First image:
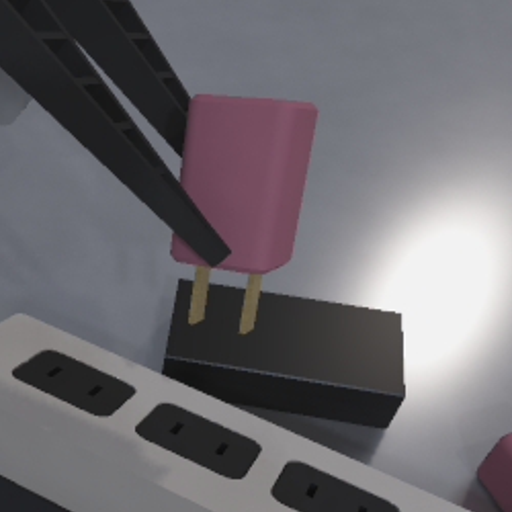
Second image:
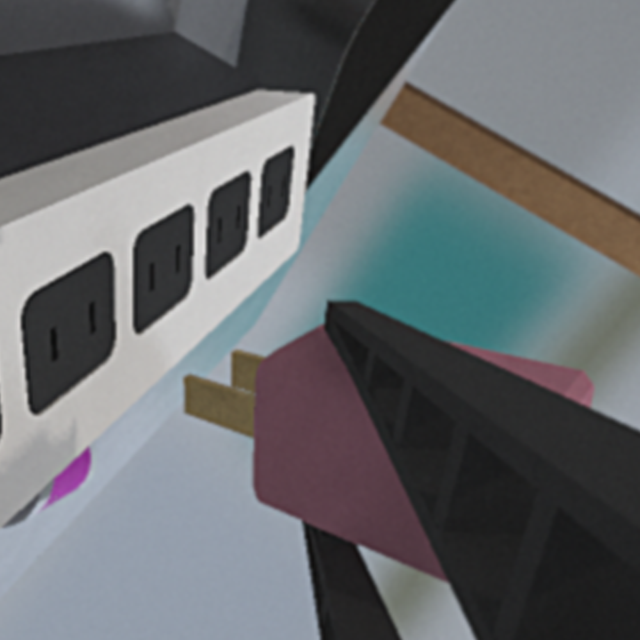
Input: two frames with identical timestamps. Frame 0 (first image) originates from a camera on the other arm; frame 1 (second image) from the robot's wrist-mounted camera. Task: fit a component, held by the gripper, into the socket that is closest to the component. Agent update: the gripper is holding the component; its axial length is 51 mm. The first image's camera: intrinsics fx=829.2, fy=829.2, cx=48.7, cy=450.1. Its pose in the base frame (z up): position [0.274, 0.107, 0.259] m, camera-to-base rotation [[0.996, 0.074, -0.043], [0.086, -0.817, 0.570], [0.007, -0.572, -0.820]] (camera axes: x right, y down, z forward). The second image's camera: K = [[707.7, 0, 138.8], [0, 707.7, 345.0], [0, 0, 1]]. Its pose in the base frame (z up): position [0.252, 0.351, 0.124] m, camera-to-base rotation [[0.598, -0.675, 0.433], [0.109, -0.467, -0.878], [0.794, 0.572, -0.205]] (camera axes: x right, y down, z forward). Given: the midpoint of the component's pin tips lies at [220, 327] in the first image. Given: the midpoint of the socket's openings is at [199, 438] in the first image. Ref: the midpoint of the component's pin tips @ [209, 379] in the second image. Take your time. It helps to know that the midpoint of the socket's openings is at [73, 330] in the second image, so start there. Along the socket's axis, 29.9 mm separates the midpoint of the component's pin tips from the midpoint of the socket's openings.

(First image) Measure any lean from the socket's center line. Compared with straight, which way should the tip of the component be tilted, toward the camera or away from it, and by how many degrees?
Away from the camera, 7°

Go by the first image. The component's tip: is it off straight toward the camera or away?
Toward, by 7°.

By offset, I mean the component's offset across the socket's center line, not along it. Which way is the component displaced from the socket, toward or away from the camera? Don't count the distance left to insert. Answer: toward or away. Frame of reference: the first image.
away

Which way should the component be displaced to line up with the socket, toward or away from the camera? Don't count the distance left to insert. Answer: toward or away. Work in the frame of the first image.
toward

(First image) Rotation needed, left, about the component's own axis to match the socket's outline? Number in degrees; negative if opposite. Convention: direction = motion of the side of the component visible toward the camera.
-4

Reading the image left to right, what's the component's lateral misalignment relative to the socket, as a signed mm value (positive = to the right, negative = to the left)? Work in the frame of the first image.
-4.8 mm

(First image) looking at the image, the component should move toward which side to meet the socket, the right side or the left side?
the right side
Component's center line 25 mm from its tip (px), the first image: [236, 220]
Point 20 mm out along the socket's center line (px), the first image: [225, 371]
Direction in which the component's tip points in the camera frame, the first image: [-0.07, 0.92, 0.39]
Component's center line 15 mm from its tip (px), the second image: [290, 405]
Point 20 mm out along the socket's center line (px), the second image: [169, 355]
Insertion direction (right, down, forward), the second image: [-0.87, -0.22, 0.44]
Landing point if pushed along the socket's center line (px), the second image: [58, 339]
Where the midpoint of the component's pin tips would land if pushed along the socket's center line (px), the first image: [182, 429]
